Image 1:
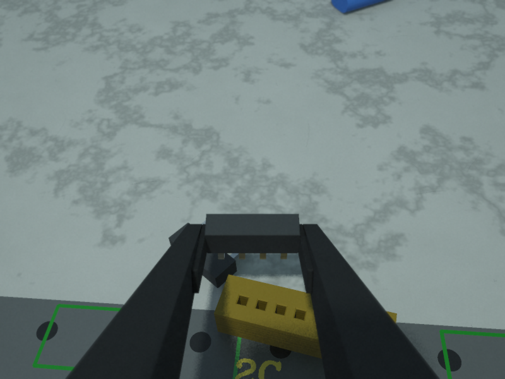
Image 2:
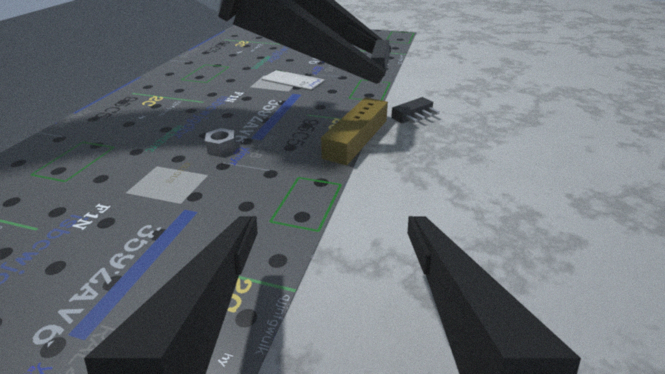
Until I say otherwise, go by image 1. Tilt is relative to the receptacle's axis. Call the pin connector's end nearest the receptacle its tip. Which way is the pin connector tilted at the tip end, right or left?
Left
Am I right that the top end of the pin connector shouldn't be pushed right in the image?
Yes
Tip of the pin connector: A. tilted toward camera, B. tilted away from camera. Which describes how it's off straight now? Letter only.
B
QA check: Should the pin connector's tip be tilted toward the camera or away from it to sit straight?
The tip should be tilted 4° toward the camera.
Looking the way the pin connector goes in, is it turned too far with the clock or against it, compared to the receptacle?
Against it
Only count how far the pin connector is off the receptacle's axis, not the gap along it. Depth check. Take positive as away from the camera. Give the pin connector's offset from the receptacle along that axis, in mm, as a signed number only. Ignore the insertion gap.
+10.7
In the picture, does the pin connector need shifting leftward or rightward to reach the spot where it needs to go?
It needs shifting rightward.
